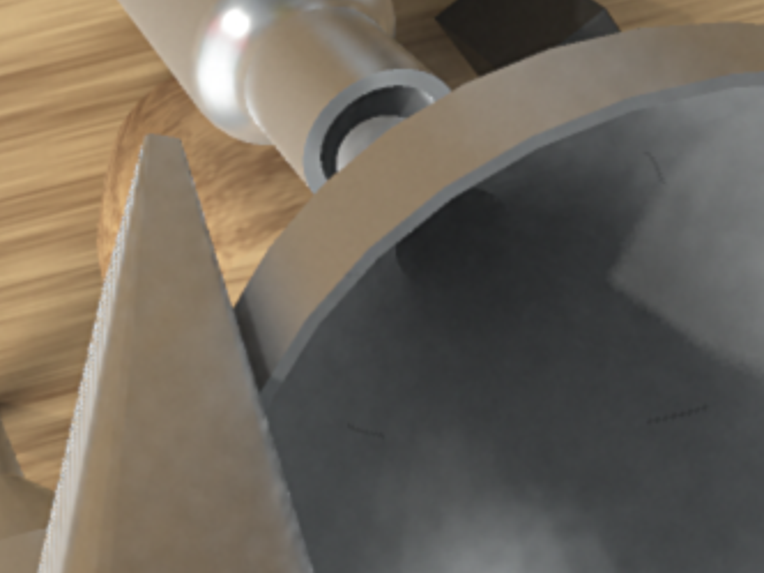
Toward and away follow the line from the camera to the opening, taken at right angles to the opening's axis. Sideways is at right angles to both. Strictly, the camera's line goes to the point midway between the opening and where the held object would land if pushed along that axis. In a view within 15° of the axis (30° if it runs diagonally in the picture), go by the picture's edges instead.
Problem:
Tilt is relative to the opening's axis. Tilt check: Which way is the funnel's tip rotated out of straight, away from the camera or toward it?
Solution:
The tip is rotated 17° away from the camera.

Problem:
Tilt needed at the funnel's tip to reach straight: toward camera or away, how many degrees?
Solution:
Toward, 17°

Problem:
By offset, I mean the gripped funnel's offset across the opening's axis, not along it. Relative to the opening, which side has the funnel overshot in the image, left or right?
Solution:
Left

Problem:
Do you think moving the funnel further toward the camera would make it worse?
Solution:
Yes

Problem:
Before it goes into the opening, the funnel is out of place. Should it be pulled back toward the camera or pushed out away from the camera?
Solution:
Pushed out
